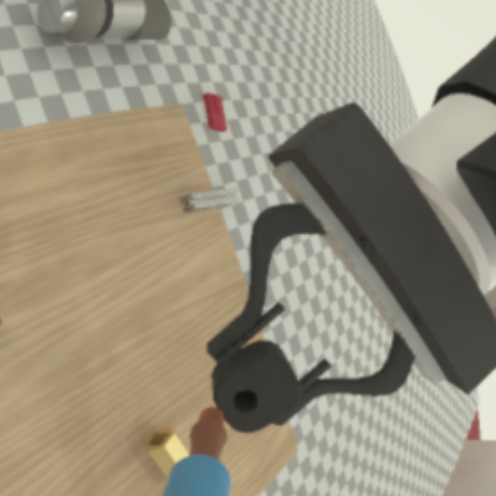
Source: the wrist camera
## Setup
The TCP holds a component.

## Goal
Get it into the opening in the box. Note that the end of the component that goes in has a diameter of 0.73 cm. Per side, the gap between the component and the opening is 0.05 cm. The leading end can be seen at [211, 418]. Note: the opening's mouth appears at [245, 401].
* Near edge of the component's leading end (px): [210, 406]
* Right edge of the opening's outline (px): [257, 399]
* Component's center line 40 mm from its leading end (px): [200, 480]
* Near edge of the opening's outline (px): [244, 390]
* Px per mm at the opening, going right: 3.0
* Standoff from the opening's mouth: 20.8 mm
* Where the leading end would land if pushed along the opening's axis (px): [209, 388]

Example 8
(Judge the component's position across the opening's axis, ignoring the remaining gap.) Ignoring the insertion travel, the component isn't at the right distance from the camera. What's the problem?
It's too close to the camera.

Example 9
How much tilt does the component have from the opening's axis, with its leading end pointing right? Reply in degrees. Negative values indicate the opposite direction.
5

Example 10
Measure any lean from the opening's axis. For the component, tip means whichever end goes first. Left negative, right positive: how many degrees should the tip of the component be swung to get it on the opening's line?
-5°

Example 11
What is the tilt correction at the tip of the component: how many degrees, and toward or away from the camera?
9° toward the camera

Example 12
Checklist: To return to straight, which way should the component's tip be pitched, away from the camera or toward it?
The tip should be pitched 9° toward the camera.

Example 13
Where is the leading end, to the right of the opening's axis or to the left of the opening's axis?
Left
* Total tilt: 10°
